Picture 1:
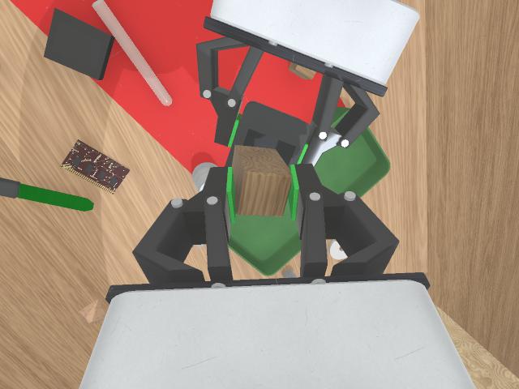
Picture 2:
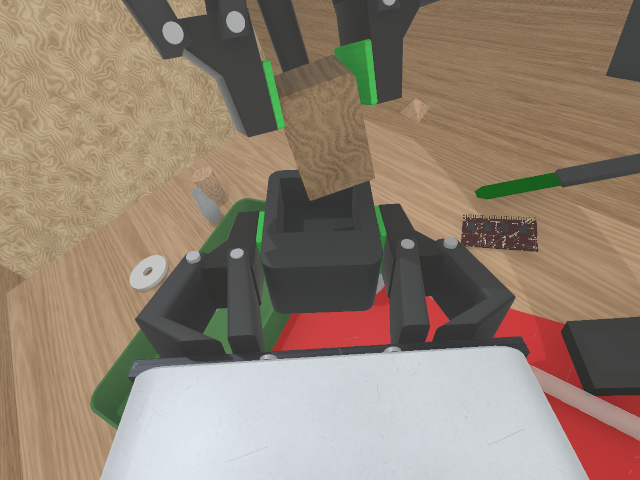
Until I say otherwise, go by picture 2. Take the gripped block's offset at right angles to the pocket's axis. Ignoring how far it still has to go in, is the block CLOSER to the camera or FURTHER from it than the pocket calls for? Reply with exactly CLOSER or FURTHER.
FURTHER
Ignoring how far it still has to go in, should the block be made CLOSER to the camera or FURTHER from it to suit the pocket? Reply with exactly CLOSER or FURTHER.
CLOSER
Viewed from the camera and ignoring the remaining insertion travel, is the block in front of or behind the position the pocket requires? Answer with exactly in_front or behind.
behind
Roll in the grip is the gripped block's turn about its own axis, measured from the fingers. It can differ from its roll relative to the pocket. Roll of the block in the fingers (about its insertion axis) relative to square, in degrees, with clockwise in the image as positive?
12°
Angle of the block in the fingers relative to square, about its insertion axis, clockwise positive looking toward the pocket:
+12°
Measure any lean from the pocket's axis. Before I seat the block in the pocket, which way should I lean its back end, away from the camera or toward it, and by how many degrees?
Toward the camera, by 6 degrees.
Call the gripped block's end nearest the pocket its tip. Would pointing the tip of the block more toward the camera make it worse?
Yes
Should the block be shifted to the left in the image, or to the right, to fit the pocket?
It should be shifted to the left.
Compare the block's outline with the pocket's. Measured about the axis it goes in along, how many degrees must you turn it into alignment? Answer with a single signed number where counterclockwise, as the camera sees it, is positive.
-11 degrees
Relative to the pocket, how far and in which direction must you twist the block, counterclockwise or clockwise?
Twist it 11° clockwise.
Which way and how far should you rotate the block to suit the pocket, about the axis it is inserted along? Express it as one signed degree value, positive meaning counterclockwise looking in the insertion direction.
-11°
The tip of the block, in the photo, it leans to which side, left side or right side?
right
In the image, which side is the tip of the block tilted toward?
Right
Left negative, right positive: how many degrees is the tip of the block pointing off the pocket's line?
14°
